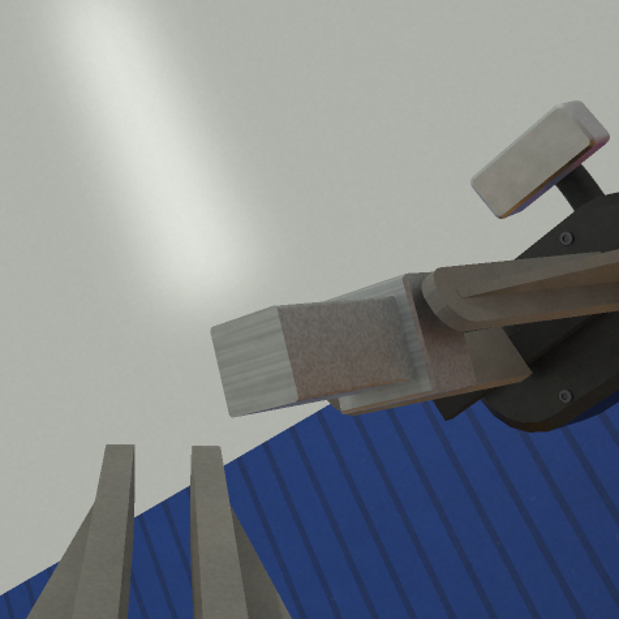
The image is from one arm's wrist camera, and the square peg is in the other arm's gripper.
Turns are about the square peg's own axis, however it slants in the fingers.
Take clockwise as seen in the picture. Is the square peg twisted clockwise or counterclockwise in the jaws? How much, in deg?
clockwise, 20 degrees

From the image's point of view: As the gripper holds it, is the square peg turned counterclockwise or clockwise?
clockwise
